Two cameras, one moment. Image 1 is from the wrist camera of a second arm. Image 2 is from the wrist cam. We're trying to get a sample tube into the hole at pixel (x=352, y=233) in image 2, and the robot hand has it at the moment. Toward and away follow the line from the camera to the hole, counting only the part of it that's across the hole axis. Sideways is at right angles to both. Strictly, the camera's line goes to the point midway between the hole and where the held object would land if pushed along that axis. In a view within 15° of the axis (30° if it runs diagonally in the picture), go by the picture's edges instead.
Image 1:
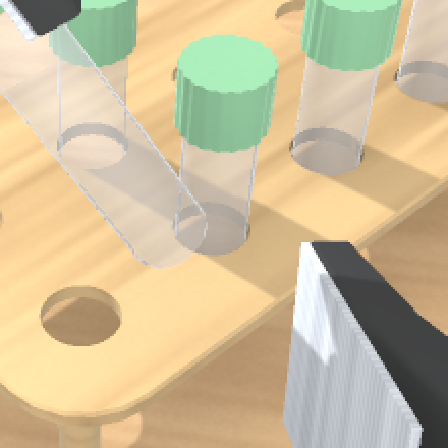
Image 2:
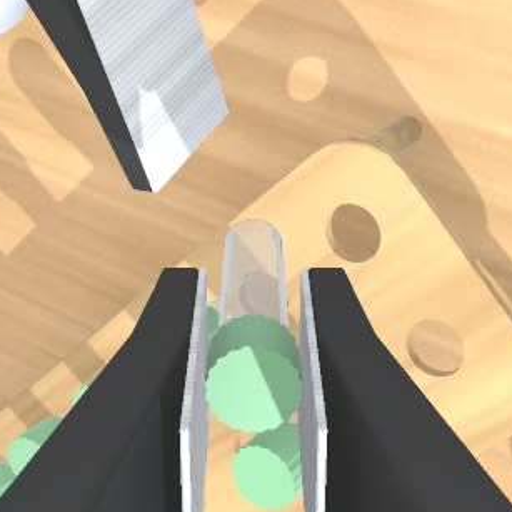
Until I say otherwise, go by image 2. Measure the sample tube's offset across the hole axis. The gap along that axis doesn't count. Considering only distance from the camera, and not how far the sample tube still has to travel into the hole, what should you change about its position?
Move it closer to the camera
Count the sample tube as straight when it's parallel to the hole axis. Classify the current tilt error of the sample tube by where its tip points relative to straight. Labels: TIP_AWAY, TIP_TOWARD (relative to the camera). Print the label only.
TIP_AWAY
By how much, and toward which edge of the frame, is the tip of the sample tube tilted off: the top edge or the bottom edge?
19° toward the top edge
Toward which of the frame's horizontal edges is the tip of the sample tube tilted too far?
Toward the top edge
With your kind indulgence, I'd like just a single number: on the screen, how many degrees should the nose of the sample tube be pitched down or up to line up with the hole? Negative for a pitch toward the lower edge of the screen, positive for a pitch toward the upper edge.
-19°
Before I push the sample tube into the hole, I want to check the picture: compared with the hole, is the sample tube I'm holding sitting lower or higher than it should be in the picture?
higher
